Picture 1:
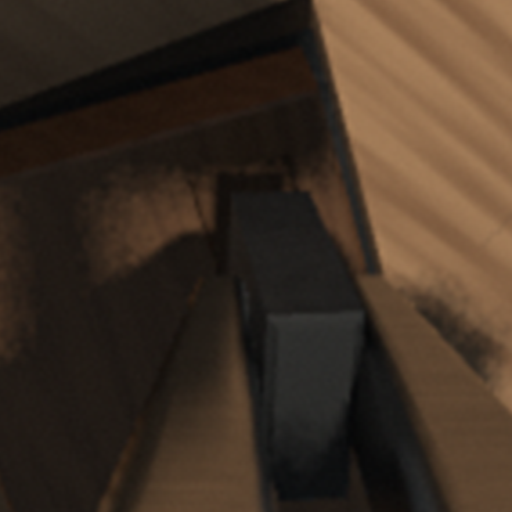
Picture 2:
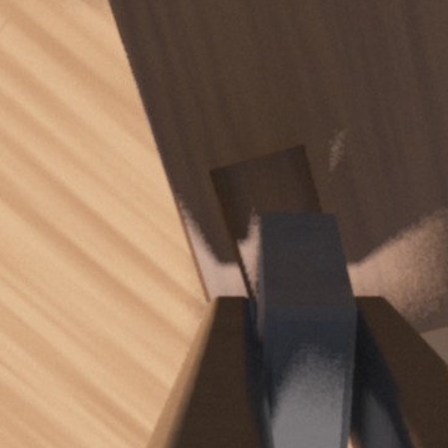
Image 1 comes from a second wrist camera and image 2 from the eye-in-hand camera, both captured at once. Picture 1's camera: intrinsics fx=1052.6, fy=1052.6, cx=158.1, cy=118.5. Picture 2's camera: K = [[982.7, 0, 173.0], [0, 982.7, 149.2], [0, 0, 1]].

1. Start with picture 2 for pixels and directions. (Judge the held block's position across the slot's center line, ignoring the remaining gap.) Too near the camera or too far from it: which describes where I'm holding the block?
Too far from it.

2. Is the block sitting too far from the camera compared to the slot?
Yes

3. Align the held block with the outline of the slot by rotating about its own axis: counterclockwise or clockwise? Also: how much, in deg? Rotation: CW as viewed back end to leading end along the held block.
17° counterclockwise

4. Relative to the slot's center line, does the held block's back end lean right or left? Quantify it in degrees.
3° left

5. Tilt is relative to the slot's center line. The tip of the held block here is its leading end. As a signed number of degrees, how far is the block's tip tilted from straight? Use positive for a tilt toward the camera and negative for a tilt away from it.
-3°

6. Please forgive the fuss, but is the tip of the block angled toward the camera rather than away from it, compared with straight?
No
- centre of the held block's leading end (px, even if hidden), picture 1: (265, 271)
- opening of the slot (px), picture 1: (264, 256)
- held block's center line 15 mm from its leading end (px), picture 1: (288, 346)
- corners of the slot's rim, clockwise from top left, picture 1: (187, 181), (288, 153), (337, 327), (242, 352)
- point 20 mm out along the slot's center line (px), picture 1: (282, 344)
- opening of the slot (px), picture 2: (281, 242)
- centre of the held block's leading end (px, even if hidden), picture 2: (293, 290)
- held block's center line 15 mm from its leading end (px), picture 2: (300, 351)
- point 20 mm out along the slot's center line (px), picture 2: (299, 320)
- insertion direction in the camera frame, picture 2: [0.00, -0.35, 0.94]
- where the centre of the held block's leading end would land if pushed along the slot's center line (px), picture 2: (286, 259)
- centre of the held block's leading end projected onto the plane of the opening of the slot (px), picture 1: (258, 238)
